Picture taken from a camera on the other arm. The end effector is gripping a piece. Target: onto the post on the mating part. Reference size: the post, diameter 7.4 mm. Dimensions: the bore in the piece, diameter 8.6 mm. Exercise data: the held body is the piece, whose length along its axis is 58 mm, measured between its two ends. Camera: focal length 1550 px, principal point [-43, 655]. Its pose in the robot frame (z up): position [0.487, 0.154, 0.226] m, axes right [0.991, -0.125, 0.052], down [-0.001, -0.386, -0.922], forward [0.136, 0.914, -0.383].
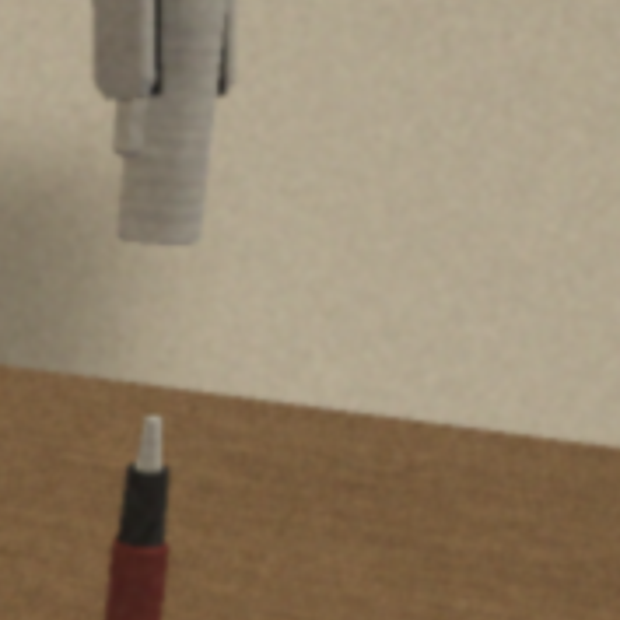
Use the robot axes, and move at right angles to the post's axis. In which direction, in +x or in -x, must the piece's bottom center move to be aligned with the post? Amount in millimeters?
+x, 1.6 mm
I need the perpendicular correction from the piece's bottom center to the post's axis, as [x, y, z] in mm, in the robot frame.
[1.6, -1.4, 0.0]
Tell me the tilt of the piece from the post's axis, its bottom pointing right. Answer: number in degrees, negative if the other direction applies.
0
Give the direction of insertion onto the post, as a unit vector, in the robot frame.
[0.00, 0.00, -1.00]
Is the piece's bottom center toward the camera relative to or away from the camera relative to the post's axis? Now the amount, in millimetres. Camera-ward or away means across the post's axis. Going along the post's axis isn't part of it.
Can't tell exactly from this view: somewhere between 4.0 mm toward and 6.0 mm away. A closer look or another angle would help.
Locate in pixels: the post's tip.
[153, 418]
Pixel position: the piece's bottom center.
[158, 239]
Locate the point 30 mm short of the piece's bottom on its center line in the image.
[180, 14]
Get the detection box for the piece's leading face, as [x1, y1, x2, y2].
[116, 233, 200, 245]
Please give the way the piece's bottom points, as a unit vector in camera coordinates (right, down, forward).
[-0.05, 0.92, 0.38]
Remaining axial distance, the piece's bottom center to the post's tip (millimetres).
26.0 mm
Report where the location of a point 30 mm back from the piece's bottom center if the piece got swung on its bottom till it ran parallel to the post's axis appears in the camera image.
[180, 15]
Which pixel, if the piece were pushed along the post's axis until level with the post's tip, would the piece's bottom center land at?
[140, 415]
